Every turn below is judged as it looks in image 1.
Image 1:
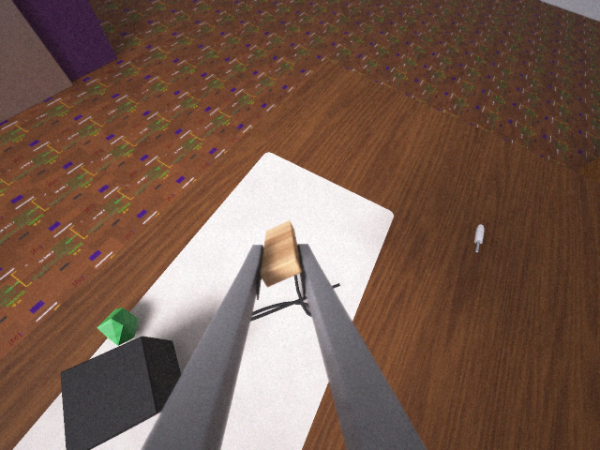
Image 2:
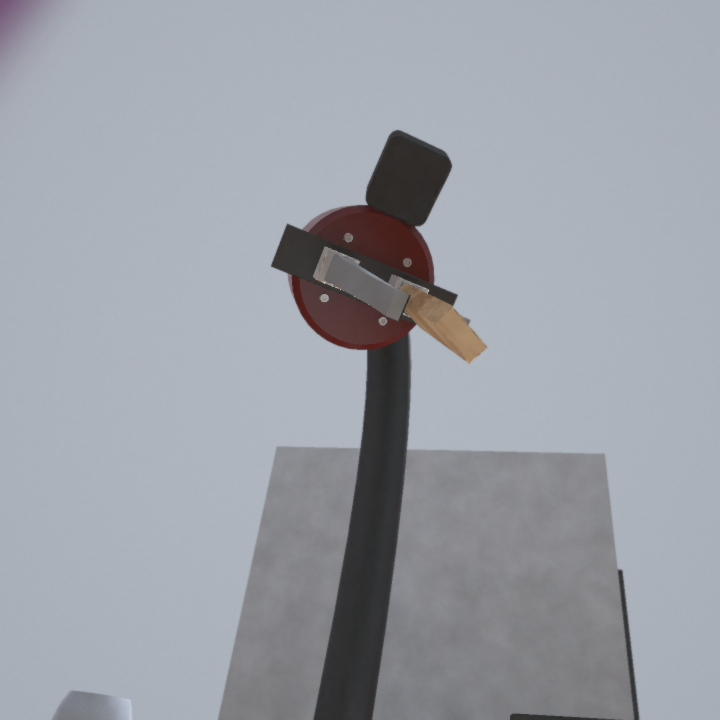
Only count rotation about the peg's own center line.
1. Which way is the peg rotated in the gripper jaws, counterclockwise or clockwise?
Counterclockwise
